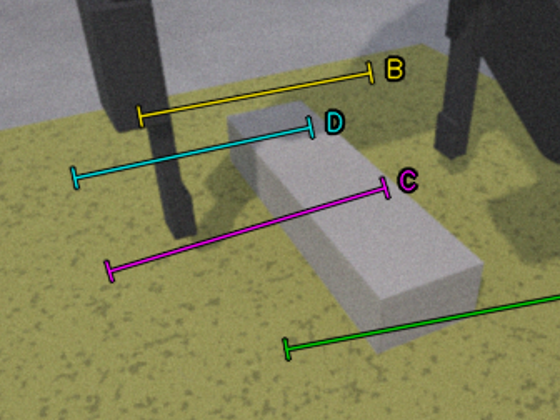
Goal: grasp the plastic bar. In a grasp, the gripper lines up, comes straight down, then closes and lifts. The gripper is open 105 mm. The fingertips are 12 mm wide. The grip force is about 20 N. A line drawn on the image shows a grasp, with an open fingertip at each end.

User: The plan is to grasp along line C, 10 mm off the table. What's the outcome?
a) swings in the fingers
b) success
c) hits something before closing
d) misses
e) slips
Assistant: b
